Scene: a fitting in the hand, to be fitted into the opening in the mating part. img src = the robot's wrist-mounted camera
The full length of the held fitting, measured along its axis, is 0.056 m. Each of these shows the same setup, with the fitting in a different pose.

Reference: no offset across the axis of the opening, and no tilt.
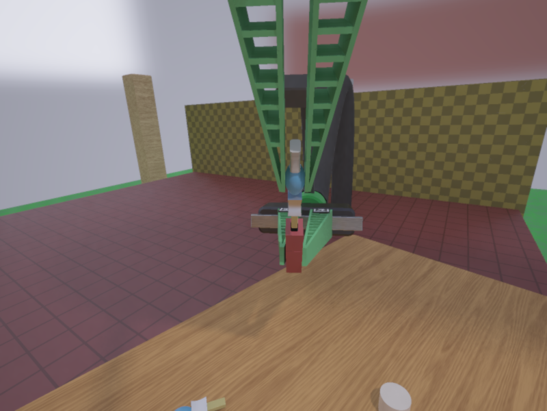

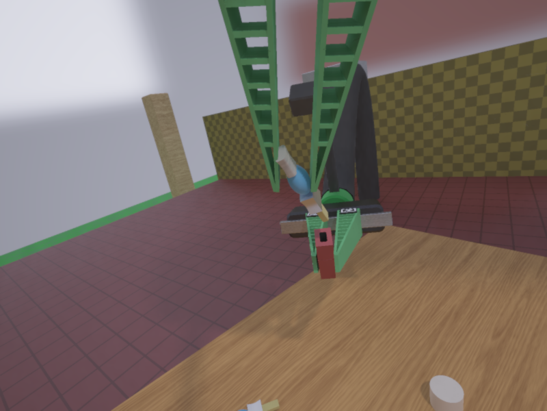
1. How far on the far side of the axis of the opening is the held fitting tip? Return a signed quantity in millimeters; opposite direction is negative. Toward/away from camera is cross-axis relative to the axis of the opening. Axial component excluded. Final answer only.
+1.9
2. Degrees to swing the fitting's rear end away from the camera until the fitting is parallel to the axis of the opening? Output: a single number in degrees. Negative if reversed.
+3
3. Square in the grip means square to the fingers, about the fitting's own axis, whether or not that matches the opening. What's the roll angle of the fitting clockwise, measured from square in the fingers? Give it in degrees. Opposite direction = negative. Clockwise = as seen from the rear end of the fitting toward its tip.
-1
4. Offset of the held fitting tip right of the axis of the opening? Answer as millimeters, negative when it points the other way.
+2.7
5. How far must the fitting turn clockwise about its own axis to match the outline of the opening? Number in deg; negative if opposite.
-1
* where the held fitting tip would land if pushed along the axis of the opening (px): (327, 234)

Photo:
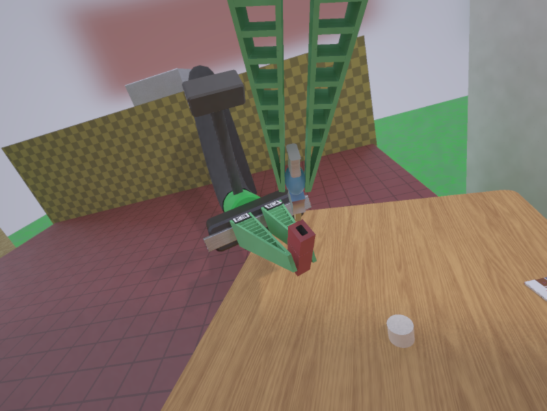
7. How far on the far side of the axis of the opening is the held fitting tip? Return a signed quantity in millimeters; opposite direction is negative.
+9.6
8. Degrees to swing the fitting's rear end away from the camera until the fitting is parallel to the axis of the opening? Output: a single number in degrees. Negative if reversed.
+8
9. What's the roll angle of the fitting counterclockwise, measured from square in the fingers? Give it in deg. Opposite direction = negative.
+12
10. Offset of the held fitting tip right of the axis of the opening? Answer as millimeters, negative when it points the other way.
-3.3
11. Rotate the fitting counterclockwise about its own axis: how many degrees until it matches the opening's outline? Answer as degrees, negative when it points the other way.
+21
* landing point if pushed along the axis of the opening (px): (297, 217)

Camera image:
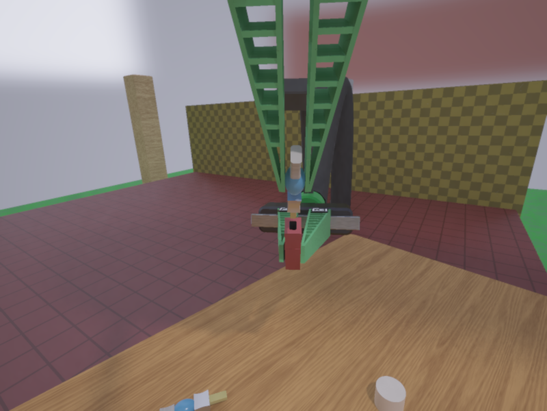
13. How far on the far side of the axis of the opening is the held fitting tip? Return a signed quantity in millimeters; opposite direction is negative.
+1.3
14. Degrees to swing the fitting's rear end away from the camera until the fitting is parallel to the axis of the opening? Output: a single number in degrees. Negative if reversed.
+14
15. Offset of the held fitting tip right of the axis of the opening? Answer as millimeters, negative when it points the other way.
0.0
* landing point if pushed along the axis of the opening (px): (293, 223)

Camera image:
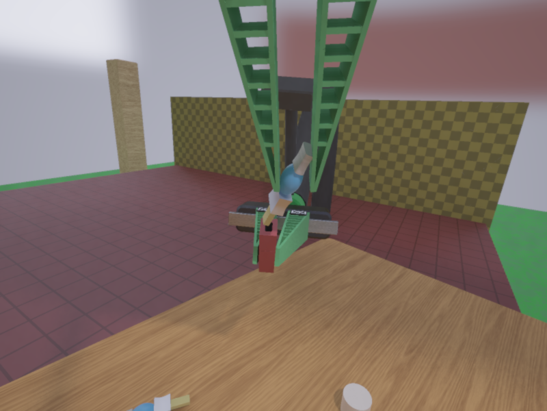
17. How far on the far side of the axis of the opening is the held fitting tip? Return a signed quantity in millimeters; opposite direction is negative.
-0.8
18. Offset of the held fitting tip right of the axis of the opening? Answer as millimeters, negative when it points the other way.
-2.1
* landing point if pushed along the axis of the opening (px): (265, 227)

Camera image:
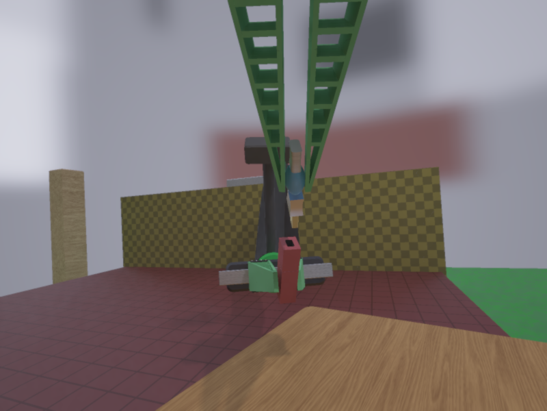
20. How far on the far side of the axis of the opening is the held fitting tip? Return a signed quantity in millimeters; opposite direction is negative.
+3.4
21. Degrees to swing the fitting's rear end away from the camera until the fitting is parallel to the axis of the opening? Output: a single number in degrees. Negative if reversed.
+21
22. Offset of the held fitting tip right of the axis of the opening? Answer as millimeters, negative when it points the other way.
+1.9
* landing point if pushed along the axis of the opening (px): (292, 240)
